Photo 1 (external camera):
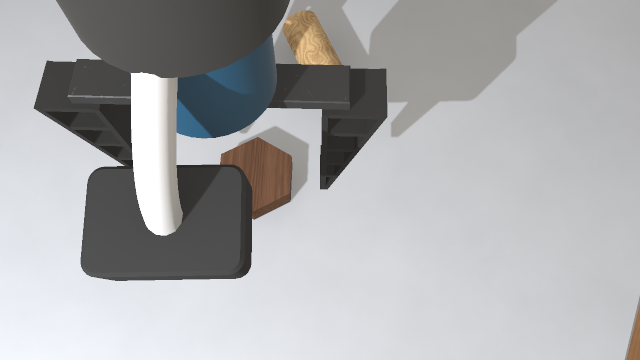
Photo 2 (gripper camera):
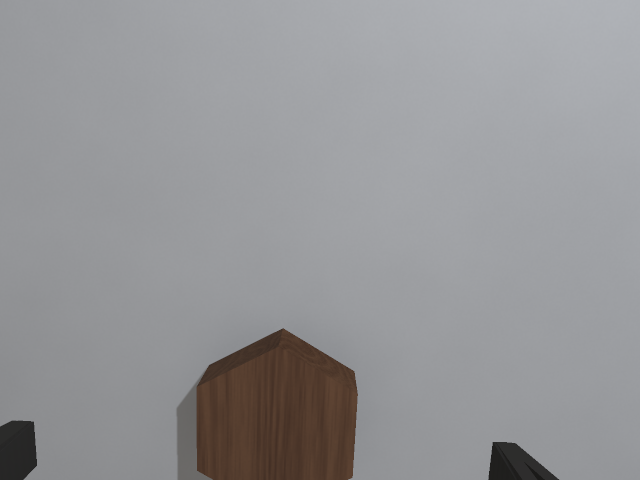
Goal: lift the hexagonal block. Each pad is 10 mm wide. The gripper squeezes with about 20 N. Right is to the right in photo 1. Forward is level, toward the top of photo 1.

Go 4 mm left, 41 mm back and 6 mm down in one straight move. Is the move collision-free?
Yes
